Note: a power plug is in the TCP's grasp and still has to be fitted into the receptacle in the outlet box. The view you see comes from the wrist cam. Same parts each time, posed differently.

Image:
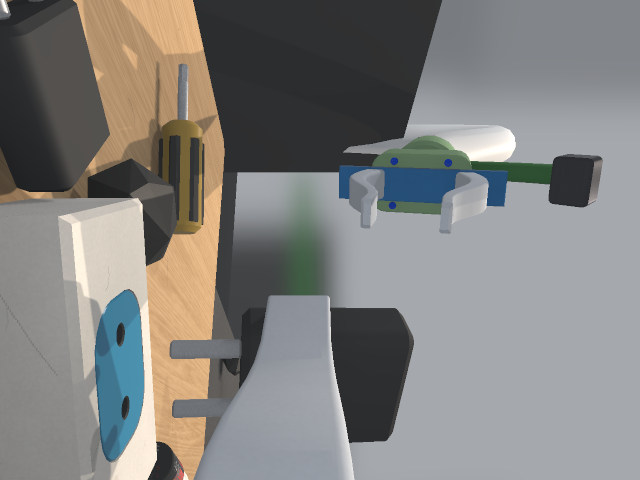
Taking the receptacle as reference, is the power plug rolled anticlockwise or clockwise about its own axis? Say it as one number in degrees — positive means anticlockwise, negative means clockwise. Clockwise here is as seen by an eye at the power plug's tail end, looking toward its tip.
+17.9
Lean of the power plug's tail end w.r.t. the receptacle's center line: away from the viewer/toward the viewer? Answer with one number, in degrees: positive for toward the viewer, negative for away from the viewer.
-7.7
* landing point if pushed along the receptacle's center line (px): x=121, y=381

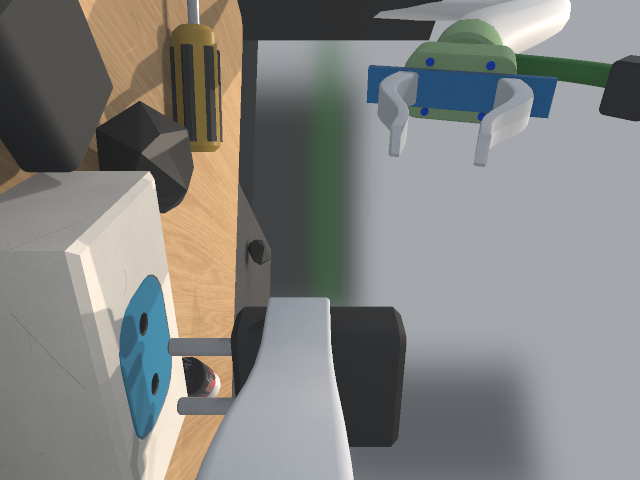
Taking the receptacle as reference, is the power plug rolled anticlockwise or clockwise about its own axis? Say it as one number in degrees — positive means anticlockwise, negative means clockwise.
-1.3
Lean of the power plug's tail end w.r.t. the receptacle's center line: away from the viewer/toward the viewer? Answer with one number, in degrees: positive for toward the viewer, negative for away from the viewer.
0.0
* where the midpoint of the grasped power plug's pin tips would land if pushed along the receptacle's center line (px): x=151, y=377

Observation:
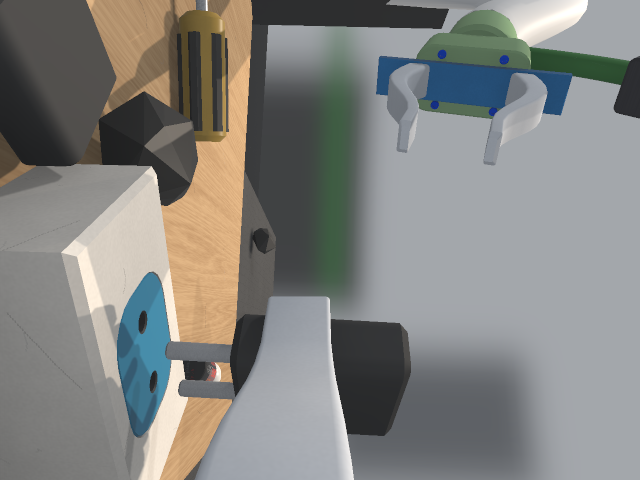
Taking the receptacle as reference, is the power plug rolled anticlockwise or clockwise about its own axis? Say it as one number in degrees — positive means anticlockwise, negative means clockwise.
+18.6
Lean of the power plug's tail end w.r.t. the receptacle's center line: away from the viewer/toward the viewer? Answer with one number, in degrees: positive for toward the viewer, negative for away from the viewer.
-1.5
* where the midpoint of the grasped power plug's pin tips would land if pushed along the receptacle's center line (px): x=151, y=369

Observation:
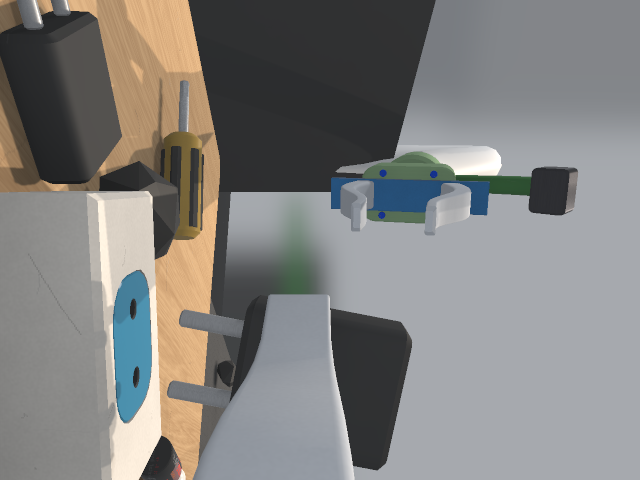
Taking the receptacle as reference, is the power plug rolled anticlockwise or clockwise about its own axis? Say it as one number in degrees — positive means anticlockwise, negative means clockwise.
+0.1
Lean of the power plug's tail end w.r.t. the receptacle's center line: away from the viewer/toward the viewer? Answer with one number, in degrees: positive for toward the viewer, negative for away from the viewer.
+0.6
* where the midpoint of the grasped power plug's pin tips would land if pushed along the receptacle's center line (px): x=123, y=354

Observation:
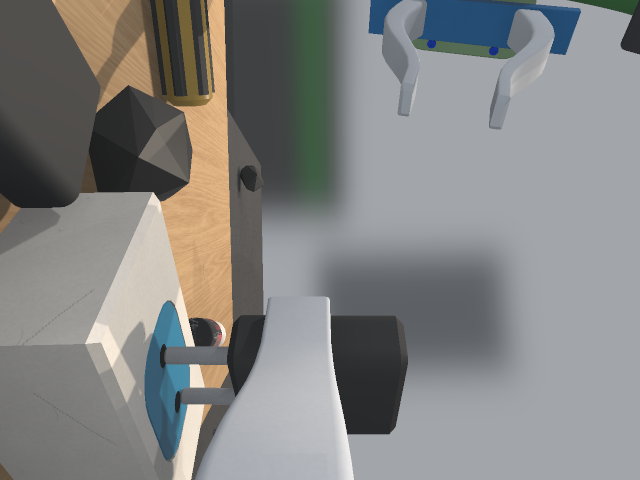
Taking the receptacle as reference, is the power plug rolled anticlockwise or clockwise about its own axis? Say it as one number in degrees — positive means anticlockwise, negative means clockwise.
+4.5
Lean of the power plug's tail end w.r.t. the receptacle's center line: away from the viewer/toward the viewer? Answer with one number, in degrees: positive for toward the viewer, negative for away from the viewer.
+2.1
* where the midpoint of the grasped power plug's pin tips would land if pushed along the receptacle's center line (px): x=173, y=376

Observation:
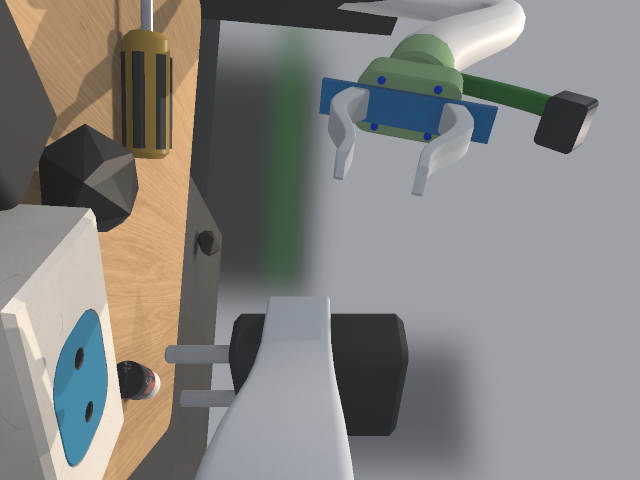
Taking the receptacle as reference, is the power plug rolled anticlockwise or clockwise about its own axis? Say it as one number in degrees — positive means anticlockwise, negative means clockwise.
+11.4
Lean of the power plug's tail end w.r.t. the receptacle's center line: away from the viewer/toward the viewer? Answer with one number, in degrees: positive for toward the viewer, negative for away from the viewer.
+5.9
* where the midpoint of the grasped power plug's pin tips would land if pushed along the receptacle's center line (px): x=74, y=374

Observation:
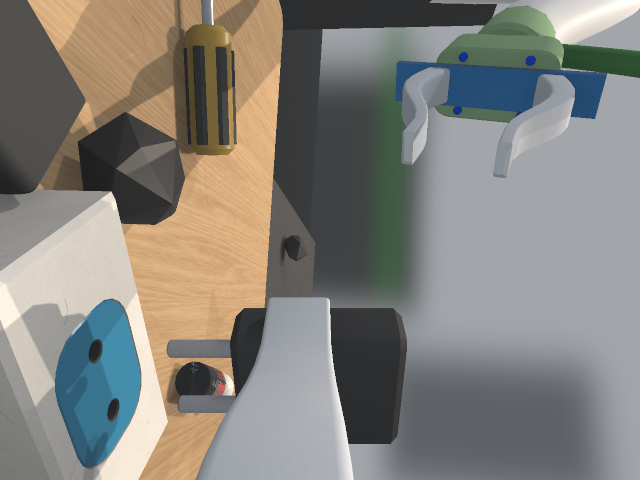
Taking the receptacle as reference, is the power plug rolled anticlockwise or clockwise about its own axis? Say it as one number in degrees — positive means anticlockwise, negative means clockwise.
+1.3
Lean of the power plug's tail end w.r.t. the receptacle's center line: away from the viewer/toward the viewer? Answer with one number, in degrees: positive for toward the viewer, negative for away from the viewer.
-6.4
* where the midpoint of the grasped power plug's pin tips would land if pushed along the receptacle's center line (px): x=118, y=373

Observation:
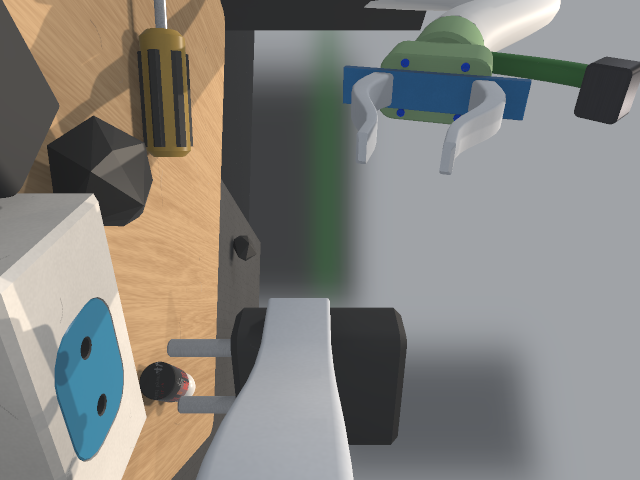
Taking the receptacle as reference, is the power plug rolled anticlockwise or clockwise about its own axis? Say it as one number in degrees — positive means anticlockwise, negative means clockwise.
0.0
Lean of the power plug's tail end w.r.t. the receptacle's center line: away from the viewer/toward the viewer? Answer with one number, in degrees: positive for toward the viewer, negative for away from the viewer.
0.0
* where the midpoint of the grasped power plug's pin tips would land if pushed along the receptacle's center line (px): x=94, y=377
